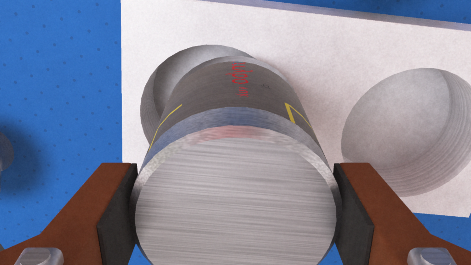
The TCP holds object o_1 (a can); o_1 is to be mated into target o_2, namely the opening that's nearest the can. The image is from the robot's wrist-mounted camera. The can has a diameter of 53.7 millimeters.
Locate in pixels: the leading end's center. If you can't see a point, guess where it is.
[233, 120]
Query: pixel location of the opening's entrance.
[212, 117]
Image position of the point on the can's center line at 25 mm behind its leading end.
[234, 151]
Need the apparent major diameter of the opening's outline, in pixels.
145
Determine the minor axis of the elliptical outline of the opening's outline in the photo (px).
134
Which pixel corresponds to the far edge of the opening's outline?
[209, 179]
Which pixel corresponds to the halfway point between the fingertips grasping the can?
[235, 194]
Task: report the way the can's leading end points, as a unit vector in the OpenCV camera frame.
[-0.01, -0.44, 0.90]
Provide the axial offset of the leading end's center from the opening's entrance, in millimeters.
2.4
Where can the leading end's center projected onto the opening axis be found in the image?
[212, 119]
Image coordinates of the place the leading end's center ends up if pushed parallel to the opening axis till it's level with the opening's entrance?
[233, 118]
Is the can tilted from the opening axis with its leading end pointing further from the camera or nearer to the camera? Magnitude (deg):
2° nearer
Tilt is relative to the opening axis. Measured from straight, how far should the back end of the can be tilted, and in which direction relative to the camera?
2°, toward the camera
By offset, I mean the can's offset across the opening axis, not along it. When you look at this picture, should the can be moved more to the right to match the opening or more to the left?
left
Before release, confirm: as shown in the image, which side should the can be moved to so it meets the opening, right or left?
Left
